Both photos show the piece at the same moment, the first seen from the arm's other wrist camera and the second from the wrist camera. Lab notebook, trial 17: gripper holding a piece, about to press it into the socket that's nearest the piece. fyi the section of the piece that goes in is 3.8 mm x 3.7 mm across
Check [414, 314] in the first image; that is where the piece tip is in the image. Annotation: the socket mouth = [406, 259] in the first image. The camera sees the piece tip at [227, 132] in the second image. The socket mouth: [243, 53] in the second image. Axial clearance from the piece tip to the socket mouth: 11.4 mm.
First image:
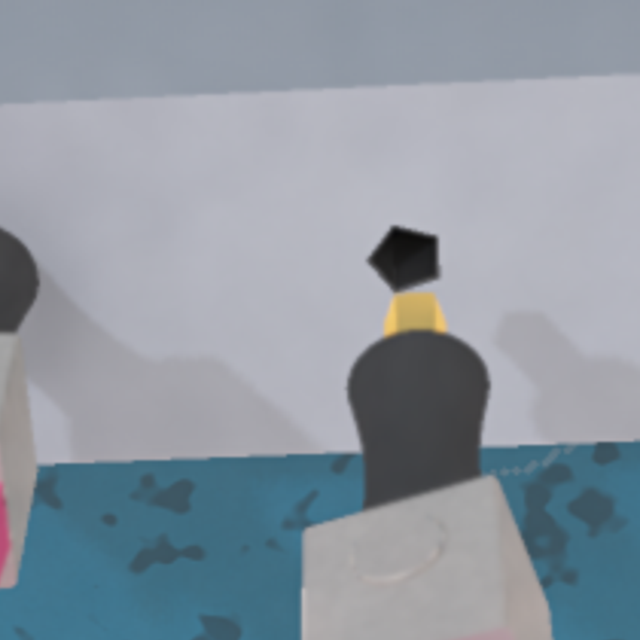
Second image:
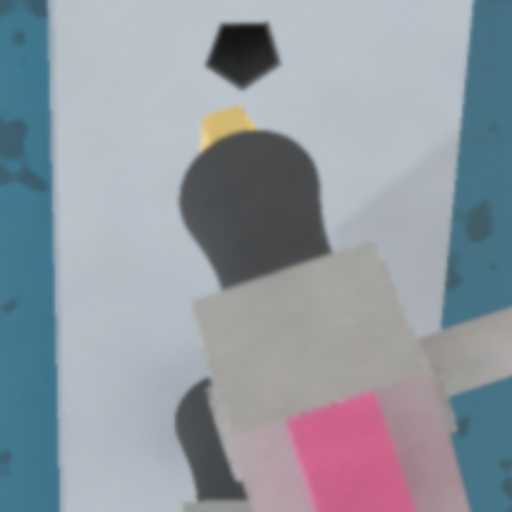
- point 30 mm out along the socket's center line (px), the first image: [420, 507]
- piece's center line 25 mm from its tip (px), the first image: [427, 572]
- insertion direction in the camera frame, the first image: [0.03, -0.54, 0.84]
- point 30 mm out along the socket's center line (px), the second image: [293, 295]
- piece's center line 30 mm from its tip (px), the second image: [326, 409]
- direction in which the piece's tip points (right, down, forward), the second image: [-0.13, -0.62, 0.78]
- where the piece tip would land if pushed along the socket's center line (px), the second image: [212, 50]
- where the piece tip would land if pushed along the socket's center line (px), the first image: [409, 230]
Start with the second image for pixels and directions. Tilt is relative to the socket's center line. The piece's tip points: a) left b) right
a
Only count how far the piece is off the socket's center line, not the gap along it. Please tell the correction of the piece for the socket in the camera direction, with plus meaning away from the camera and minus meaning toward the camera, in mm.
+0.7 mm
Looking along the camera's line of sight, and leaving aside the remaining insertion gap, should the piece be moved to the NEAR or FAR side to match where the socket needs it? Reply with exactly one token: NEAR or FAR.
FAR
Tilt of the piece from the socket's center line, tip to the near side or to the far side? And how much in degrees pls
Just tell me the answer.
near side, 1 degree
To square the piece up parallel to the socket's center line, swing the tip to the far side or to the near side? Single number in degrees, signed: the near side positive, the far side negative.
-1
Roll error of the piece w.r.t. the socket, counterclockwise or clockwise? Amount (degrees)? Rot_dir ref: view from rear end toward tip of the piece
counterclockwise, 17 degrees
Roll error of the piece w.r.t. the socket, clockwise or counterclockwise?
counterclockwise
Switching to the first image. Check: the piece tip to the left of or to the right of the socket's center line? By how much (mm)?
right, 0.3 mm
